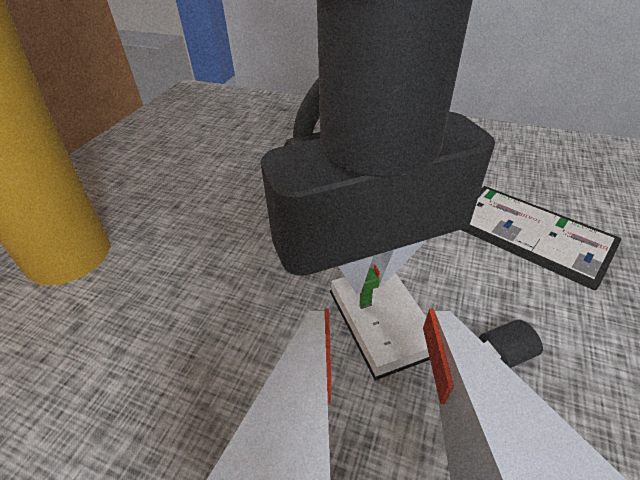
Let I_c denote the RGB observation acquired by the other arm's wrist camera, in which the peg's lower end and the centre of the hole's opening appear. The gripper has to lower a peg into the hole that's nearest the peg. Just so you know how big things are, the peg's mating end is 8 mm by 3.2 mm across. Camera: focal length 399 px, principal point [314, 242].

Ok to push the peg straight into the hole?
Yes. It's lined up and straight, so slide it straight in.
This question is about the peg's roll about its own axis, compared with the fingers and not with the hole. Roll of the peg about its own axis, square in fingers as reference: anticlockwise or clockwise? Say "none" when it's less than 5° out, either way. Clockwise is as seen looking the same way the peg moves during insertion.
none
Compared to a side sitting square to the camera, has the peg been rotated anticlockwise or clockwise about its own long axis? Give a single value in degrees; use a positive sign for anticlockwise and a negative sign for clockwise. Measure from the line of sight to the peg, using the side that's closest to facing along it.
29.3
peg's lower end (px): [365, 303]
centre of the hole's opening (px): [365, 305]
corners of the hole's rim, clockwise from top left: [358, 304], [369, 300], [372, 305], [360, 309]
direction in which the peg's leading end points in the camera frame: [0.04, 0.72, 0.69]
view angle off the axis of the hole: 37.4°
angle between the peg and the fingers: 0.0°
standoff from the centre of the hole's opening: 1.4 mm
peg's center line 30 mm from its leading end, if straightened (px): [368, 275]
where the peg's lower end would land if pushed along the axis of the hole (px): [365, 305]
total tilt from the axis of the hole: 0.0°
